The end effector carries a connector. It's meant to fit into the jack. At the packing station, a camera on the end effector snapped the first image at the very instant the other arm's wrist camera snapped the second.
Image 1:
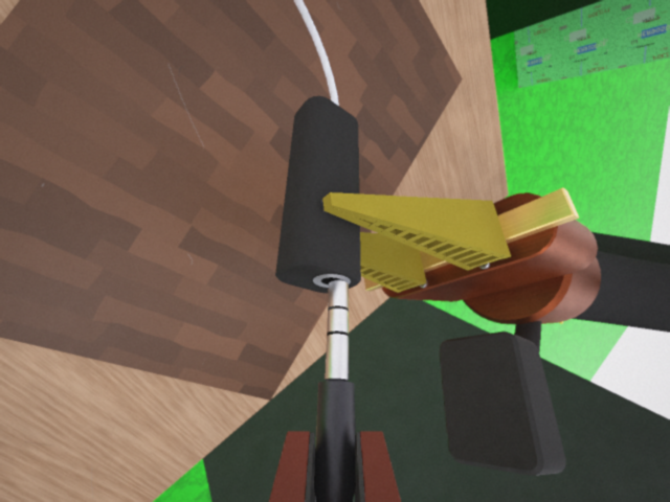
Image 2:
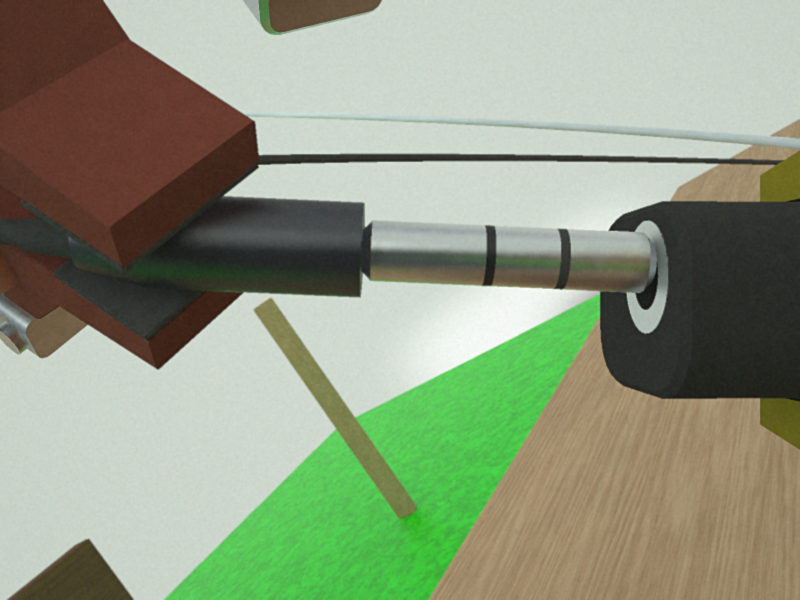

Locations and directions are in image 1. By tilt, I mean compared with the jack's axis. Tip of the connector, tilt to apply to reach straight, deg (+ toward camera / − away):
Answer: 3°

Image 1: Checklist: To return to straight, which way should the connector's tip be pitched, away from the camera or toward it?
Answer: The tip should be pitched 3° toward the camera.

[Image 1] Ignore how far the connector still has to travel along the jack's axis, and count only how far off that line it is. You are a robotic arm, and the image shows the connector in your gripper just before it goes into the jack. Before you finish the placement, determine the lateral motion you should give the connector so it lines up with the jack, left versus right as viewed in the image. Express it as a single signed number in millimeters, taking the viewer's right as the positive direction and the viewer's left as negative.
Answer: -2.2 mm

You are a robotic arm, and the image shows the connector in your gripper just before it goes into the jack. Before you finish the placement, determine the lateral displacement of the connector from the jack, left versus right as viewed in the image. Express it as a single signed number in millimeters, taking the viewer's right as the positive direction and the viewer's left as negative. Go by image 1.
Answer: +2.2 mm

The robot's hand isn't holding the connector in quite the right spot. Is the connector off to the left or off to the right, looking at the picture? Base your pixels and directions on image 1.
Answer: It's off to the right.
